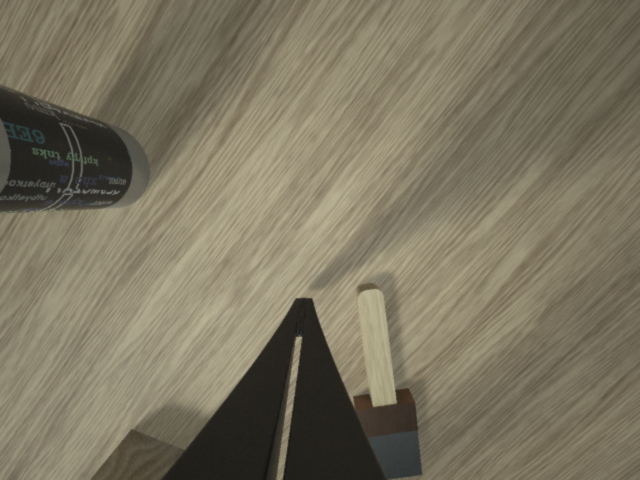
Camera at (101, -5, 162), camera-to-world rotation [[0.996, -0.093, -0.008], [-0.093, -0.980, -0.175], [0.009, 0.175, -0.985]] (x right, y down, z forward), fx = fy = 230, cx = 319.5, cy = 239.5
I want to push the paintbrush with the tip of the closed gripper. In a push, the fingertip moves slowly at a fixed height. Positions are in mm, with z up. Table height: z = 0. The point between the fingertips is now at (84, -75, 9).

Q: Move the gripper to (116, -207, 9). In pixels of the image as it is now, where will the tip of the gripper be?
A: (360, 449)

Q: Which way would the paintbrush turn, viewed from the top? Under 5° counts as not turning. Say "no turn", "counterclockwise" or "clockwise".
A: no turn
